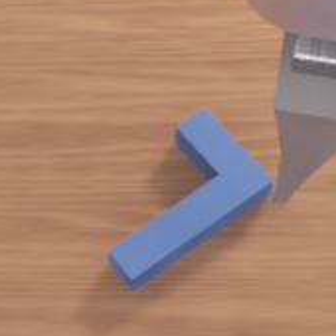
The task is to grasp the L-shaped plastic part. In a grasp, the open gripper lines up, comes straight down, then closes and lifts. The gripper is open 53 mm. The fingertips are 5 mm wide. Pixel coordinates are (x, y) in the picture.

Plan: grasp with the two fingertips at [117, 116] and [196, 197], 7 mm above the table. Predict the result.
A finger hits the L-shaped plastic part on the way in.
